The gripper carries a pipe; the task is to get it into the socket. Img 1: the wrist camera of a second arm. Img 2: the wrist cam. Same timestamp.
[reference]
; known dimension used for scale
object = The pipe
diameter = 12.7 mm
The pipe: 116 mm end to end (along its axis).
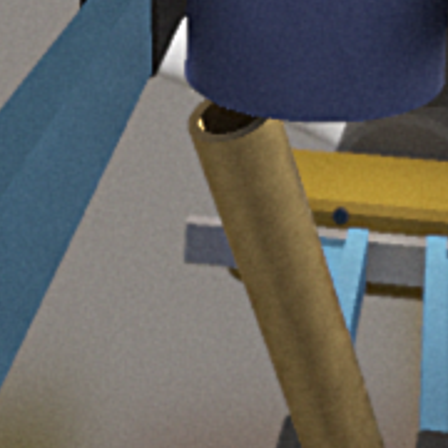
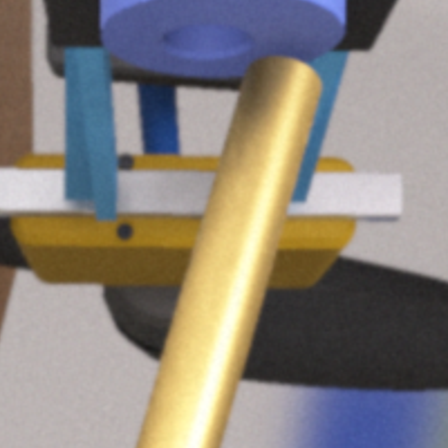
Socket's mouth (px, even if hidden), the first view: [328, 76]
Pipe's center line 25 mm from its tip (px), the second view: [242, 223]
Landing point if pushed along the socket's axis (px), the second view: [284, 54]

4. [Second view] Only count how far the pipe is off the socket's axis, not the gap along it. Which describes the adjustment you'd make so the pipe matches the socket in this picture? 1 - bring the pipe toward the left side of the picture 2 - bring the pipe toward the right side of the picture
1

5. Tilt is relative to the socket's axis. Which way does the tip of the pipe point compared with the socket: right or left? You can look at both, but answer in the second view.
Right

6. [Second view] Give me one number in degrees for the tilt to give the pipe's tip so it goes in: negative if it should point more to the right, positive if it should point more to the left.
+14°
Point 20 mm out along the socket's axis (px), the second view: [203, 175]
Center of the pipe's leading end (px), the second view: [283, 81]
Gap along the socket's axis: 4.1 mm
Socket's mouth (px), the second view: [206, 42]
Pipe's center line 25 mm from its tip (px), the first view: [277, 249]
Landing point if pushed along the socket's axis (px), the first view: [232, 84]

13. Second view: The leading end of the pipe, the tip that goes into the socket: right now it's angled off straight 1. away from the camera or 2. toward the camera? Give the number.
1

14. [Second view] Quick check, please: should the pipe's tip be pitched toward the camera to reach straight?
Yes

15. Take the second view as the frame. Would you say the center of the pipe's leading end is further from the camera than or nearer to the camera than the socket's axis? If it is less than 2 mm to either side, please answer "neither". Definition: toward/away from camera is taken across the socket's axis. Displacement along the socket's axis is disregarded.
Further

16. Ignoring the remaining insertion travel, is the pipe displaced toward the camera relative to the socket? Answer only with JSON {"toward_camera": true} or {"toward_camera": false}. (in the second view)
{"toward_camera": false}
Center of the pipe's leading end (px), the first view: [231, 112]

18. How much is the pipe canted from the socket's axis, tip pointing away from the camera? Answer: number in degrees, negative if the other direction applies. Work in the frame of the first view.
-13
